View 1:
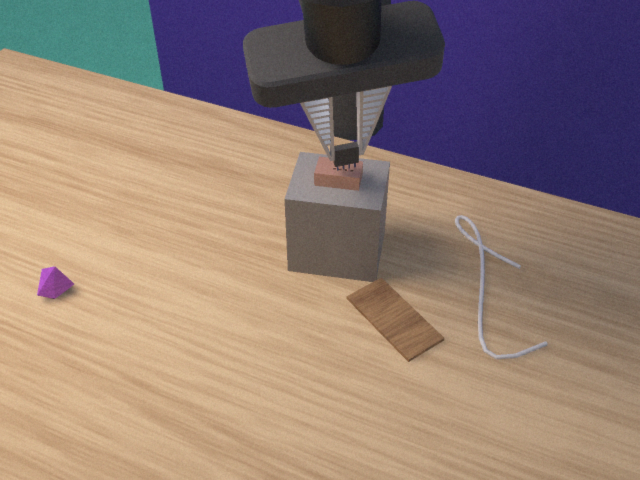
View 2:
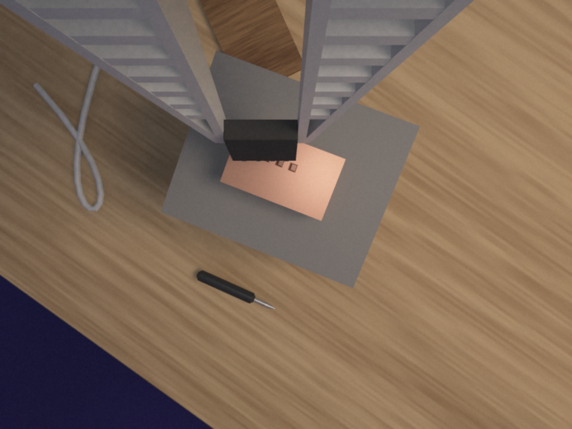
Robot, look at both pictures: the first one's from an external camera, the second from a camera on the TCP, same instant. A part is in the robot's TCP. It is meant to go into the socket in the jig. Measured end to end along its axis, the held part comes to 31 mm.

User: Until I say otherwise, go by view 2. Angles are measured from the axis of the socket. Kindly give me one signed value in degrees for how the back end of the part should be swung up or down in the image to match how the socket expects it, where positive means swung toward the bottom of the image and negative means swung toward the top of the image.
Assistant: +14°

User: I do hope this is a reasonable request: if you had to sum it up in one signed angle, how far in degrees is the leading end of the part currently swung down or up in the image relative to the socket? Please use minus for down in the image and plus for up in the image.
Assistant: -14°

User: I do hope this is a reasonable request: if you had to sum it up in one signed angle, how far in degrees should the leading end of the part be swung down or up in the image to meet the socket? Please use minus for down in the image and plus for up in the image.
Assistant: +14°

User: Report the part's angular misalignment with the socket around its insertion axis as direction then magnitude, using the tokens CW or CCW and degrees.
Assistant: CCW 22

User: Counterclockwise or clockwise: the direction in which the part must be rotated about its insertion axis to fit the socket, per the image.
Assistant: clockwise

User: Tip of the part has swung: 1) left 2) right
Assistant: 1

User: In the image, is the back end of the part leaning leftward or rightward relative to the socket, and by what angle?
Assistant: Rightward, 5°

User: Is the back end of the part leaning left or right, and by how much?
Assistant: Right, 5°

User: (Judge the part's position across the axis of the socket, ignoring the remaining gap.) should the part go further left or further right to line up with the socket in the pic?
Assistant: further right

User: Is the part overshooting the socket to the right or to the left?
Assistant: left
